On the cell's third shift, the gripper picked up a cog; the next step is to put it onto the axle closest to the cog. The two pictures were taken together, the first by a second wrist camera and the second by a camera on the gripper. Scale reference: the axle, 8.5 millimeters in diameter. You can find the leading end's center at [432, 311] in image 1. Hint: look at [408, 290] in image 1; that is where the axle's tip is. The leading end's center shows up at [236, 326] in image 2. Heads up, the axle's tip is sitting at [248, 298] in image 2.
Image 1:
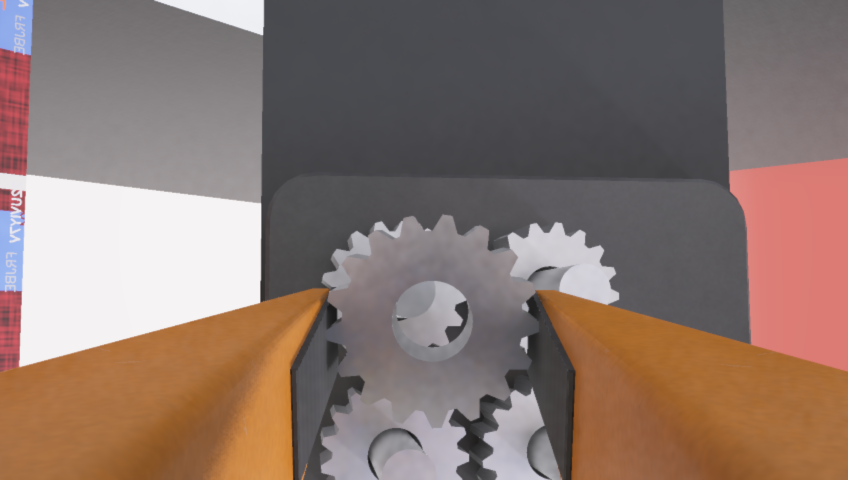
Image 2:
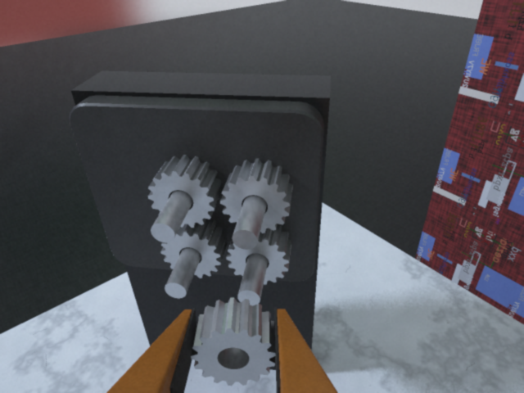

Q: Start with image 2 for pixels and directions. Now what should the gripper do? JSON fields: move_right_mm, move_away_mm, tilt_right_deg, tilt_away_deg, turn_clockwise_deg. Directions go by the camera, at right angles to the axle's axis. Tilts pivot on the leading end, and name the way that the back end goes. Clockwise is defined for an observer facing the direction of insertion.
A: {"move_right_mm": 2.0, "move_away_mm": 2.9, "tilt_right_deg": -7, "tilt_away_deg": 7, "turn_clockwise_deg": 0}
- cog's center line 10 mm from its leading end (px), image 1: [432, 319]
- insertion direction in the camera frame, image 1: [-0.14, 0.09, 0.99]
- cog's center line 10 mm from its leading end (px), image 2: [234, 351]
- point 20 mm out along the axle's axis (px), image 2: [237, 345]
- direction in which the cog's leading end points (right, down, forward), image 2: [0.01, -0.48, 0.87]
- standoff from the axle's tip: 15.4 mm
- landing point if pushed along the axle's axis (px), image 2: [244, 291]
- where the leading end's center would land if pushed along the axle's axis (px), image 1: [417, 311]
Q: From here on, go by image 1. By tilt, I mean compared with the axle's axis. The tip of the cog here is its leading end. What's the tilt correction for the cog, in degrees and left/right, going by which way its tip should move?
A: 9° left
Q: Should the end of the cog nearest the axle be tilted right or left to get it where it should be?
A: left
